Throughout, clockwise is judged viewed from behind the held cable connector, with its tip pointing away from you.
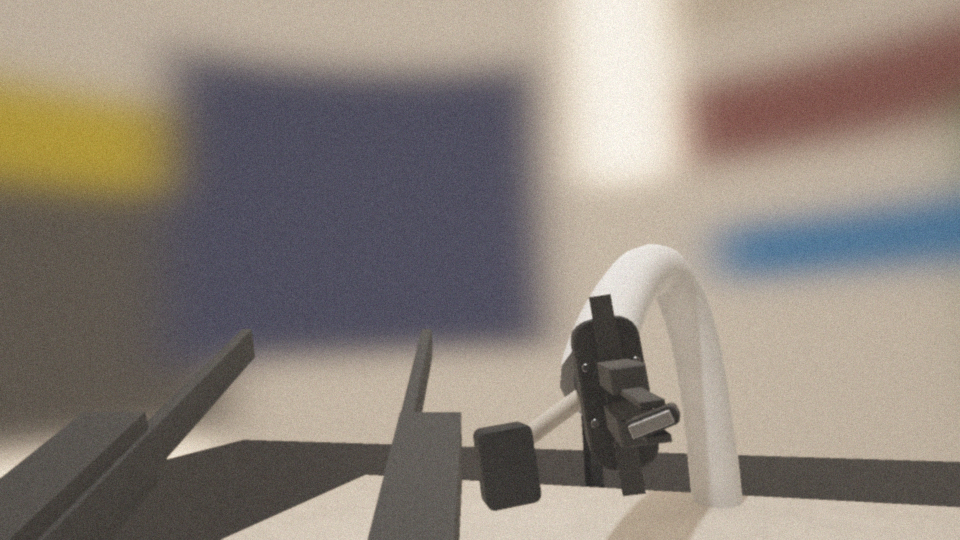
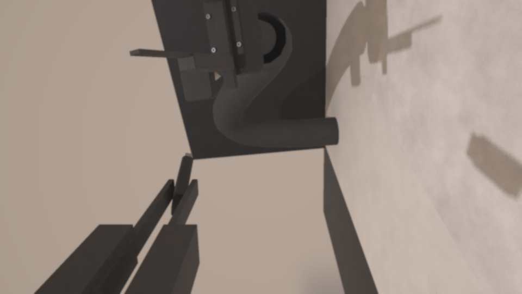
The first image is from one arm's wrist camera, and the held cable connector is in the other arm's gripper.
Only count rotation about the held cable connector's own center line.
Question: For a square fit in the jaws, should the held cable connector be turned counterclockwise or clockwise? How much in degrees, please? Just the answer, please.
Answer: counterclockwise, 16°
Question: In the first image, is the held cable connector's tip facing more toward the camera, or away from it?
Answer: toward
